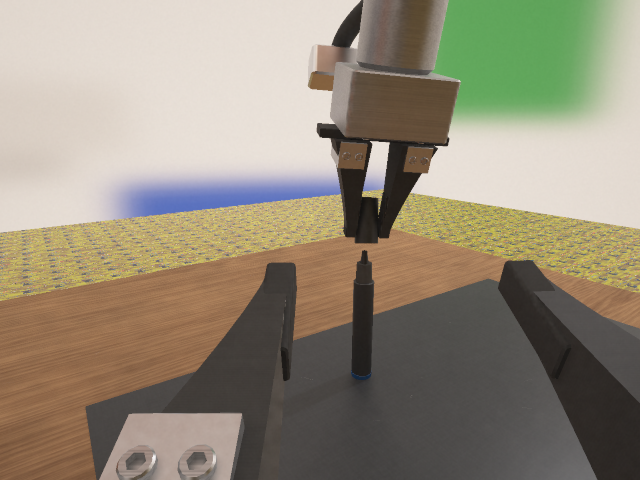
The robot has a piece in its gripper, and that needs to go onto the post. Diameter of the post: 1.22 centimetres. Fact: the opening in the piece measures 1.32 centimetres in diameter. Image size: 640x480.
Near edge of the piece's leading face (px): (366, 243)
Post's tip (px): (364, 250)
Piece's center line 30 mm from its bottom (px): (366, 202)
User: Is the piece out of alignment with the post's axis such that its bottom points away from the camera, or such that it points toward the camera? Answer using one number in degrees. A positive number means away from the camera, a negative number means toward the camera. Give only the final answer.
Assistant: -16
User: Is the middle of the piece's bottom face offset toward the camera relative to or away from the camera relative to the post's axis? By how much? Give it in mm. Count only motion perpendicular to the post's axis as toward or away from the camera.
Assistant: Unclear from this view: somewhere between 4.0 mm away and 16.0 mm away. I'd look again from closer, or from another side.
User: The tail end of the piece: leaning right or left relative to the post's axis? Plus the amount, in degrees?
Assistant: Left, 1 degree
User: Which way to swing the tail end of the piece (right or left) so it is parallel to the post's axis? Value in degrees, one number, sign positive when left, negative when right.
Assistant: -1
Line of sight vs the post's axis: 73 degrees
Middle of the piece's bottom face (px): (366, 243)
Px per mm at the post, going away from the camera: 0.4
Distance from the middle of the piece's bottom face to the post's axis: 6.0 mm
